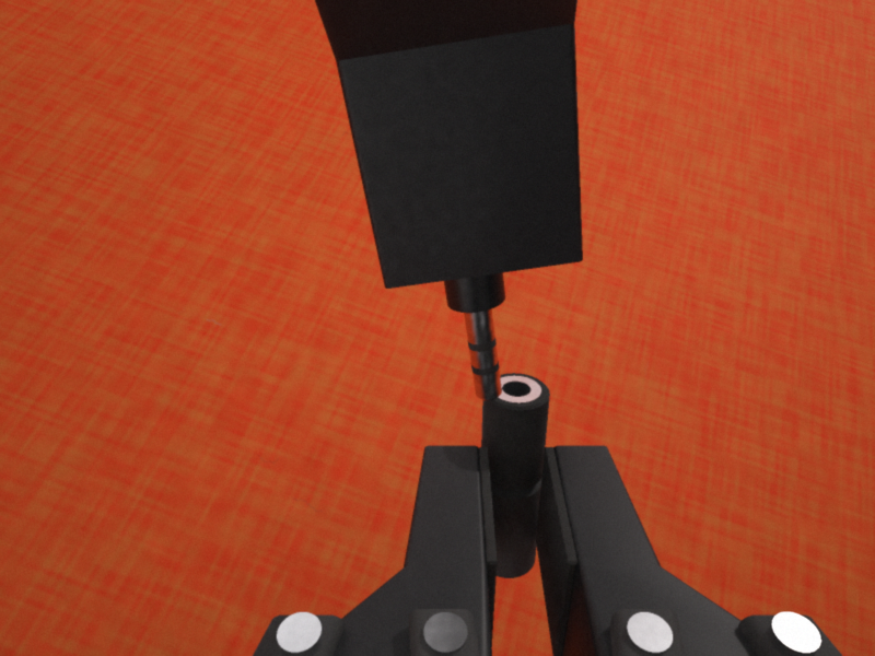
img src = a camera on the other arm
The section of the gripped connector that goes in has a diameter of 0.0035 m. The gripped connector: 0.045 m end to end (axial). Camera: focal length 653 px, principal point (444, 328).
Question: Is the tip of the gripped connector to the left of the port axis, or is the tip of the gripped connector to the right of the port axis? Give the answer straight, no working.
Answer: Left

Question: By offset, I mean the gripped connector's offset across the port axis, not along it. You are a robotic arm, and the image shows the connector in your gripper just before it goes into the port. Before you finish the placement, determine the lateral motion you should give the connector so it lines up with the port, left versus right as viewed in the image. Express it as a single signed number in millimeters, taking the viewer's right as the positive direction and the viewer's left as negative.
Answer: +3.7 mm

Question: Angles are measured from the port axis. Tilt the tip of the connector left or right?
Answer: Left

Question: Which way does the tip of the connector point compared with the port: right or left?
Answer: Right

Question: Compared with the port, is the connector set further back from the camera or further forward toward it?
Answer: Further forward

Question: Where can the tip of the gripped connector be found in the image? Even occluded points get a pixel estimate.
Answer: (489, 395)

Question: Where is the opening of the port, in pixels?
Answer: (516, 389)

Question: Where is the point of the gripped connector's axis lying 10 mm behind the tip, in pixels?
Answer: (480, 328)

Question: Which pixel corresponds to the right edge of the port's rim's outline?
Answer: (531, 389)

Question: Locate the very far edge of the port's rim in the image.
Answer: (516, 381)

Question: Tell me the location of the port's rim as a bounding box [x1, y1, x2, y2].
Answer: [502, 381, 531, 397]

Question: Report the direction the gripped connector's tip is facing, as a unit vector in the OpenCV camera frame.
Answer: [0.14, 0.88, 0.45]

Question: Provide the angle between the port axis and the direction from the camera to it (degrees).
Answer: 57

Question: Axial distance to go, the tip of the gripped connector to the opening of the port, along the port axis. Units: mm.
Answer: 4.7 mm

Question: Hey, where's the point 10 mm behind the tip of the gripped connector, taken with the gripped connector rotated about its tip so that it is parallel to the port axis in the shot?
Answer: (491, 328)

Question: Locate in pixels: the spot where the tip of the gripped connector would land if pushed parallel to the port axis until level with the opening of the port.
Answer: (488, 425)
